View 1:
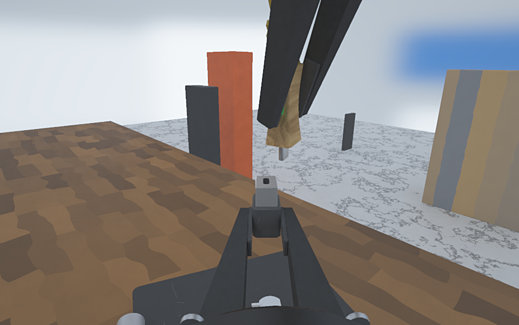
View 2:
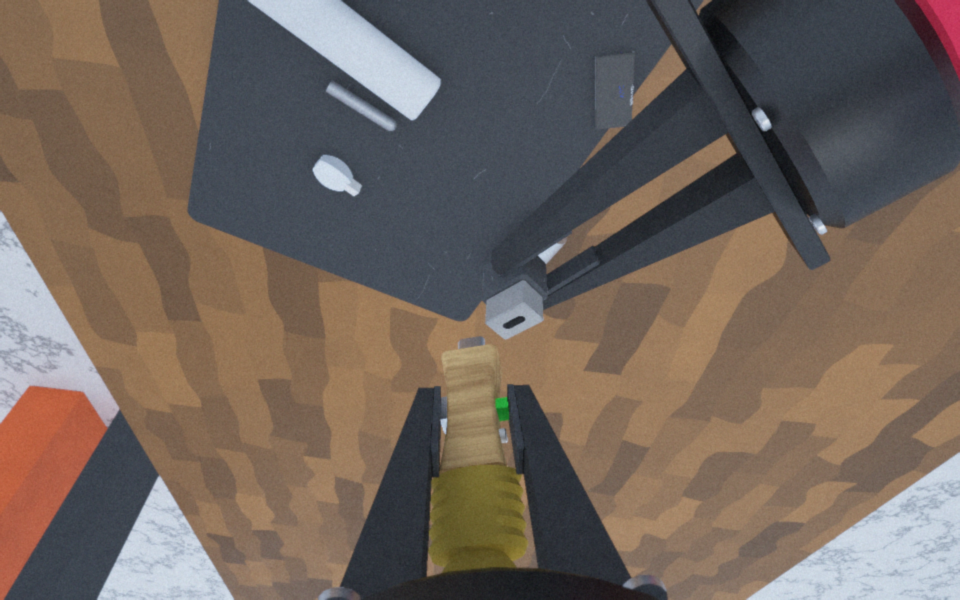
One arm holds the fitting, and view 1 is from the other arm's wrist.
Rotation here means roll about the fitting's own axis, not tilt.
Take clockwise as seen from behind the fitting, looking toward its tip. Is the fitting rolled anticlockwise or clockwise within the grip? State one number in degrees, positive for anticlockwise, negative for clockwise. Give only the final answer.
11
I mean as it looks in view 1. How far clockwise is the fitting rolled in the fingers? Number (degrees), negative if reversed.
-11
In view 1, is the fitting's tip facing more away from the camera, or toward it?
away
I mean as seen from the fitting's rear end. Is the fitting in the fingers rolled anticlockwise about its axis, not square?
yes
